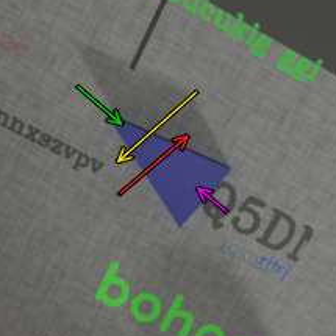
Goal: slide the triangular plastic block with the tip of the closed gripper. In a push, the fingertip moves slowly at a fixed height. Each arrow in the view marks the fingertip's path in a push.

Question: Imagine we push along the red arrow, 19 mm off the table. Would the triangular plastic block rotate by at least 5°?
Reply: Yes.
